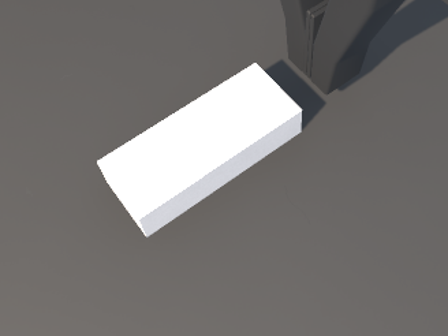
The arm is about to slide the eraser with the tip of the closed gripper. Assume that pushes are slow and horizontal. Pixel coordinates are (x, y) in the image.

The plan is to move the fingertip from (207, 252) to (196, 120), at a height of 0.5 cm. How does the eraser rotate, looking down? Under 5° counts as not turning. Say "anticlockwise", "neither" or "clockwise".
clockwise
